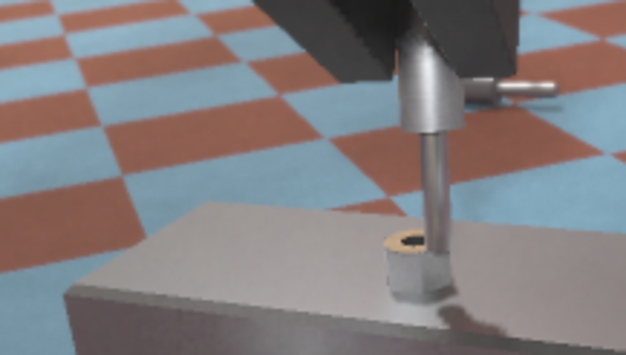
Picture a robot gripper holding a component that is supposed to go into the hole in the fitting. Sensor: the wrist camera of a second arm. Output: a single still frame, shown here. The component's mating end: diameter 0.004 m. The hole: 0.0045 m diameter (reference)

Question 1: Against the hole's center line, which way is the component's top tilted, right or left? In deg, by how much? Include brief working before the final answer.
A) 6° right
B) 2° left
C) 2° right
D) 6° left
Bottom at (439, 253)
30 mm back along its center line: (428, 39)
If it were straight, that would be at (422, 44)
The difference has a component of 6.4 px right
At about 7.45 px/mm, that's 6.4 / 7.45 = 0.9 mm
Its top leans asin(0.9 / 30) = 2° that way, so its bottom points left
Answer: C
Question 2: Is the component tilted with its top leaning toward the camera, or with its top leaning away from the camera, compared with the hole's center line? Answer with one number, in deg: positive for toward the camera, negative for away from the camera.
-9
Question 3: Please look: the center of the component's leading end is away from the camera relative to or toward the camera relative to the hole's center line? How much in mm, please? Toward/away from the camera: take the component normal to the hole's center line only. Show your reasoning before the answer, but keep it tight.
Bottom at (439, 253), hole at (415, 240)
Gap along the axis ≈ 0.4 mm
Pushed straight in, it lands at (439, 256)
Its miss has a component of 17.4 px toward the camera
Scale that way ≈ 2.53 px/mm
Offset = 17.4 / 2.53 = 6.9 mm
Answer: 6.9 mm toward
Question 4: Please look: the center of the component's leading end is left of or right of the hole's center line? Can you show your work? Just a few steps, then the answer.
Bottom at (439, 253), hole at (415, 240)
Gap along the axis ≈ 0.4 mm
Pushed straight in, it lands at (439, 256)
Its miss has a component of 22.2 px right
Scale that way ≈ 6.85 px/mm
Offset = 22.2 / 6.85 = 3.2 mm
Answer: right
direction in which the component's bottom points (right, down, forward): [0.07, 0.96, 0.28]
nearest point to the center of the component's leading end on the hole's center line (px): (415, 238)
